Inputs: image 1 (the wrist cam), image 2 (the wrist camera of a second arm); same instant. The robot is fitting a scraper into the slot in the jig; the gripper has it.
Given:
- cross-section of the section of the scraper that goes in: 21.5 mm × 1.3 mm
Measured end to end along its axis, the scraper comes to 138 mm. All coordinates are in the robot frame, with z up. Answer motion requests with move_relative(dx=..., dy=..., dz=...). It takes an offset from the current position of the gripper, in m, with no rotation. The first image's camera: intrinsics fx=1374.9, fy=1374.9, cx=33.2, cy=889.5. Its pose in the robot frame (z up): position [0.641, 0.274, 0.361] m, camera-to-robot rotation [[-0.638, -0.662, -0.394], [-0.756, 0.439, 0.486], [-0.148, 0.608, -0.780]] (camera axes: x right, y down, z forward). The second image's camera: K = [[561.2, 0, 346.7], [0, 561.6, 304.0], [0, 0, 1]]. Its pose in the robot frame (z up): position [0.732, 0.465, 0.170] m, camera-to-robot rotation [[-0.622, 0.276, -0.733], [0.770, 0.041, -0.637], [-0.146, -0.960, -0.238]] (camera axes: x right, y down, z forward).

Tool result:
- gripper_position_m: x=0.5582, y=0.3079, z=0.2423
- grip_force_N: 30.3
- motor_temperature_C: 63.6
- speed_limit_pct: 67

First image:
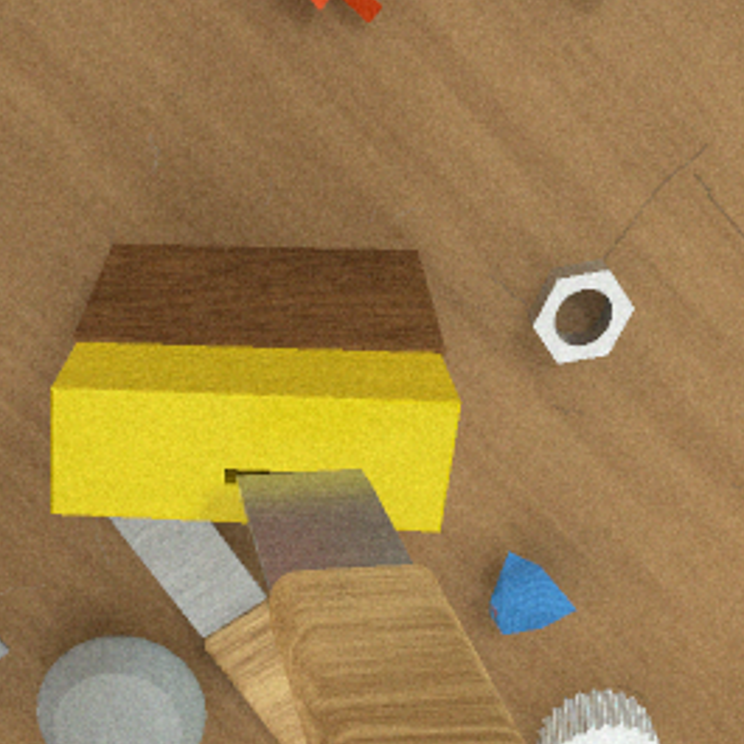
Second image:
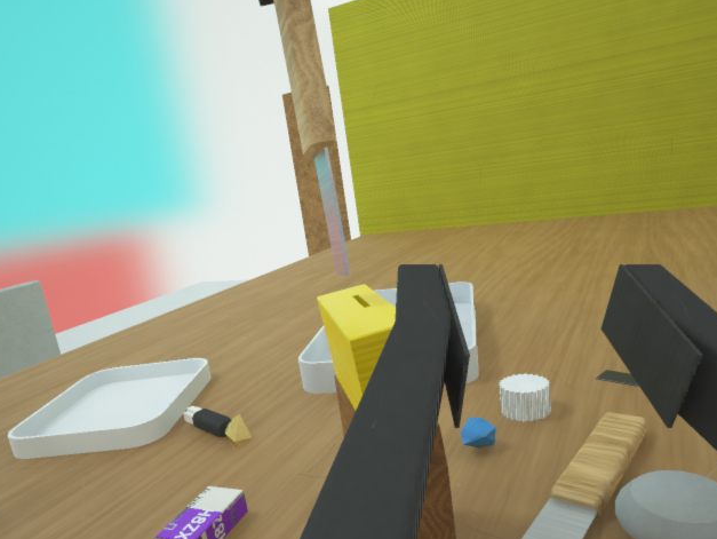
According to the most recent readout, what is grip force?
30.3 N
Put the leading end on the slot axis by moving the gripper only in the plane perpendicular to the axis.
move_relative(dx=-0.0027, dy=0.0036, dz=0.0003)
